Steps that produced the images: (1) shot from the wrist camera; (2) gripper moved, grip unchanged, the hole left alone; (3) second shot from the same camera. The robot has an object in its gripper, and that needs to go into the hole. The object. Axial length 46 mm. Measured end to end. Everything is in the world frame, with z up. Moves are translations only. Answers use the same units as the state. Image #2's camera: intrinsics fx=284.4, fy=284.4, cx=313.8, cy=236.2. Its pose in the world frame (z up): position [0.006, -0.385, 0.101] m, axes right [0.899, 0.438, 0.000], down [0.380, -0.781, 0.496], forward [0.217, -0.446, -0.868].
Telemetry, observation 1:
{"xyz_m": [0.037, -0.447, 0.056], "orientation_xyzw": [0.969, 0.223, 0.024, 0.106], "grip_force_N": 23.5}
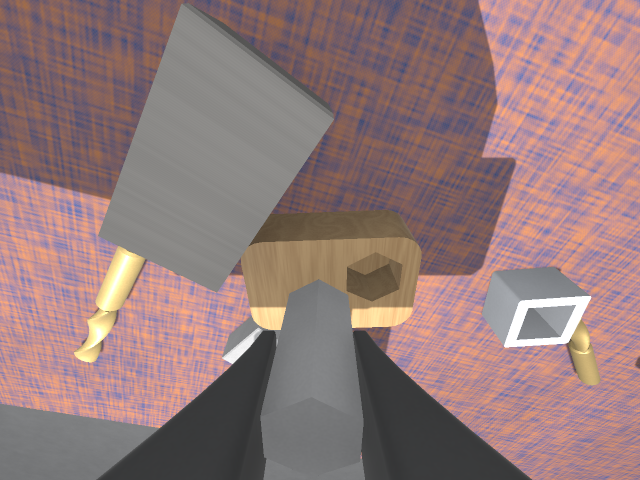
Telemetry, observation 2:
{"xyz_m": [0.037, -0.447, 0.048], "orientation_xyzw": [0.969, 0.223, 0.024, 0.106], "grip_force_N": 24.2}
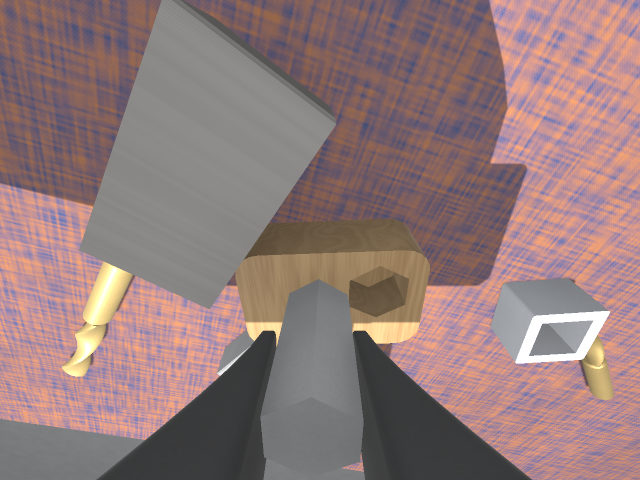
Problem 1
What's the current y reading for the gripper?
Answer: -0.447 m
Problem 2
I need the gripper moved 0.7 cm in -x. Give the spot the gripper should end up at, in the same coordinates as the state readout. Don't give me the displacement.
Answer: [0.030, -0.447, 0.048]
